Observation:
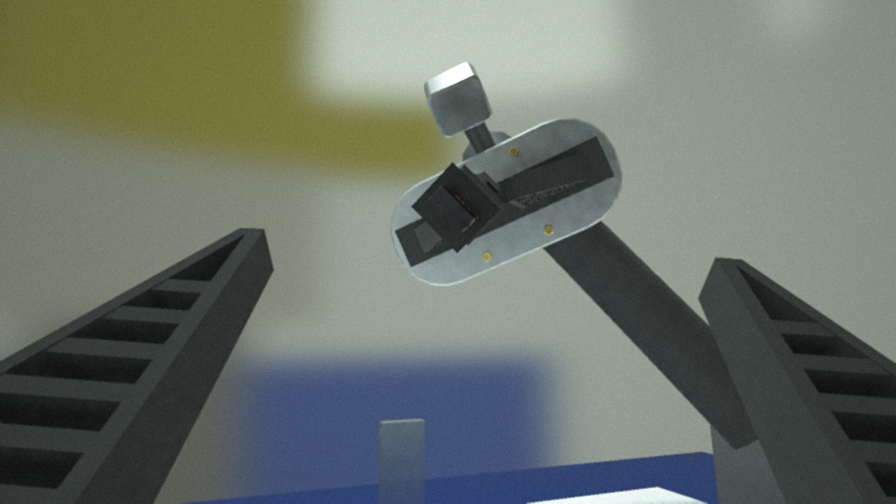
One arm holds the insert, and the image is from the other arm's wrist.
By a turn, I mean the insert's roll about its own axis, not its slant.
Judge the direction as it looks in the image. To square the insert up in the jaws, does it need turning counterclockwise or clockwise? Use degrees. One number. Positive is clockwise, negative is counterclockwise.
21
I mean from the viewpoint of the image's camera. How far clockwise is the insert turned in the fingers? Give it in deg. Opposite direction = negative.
-21
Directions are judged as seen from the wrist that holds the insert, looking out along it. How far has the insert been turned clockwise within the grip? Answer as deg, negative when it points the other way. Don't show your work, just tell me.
21
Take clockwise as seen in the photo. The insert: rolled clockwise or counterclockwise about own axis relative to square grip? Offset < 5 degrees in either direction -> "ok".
Counterclockwise
